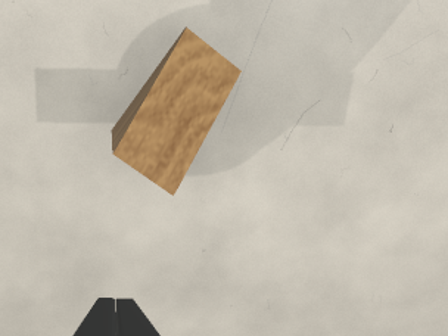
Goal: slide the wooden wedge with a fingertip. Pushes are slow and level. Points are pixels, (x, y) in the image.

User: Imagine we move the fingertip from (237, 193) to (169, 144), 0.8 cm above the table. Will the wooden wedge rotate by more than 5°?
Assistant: Yes.
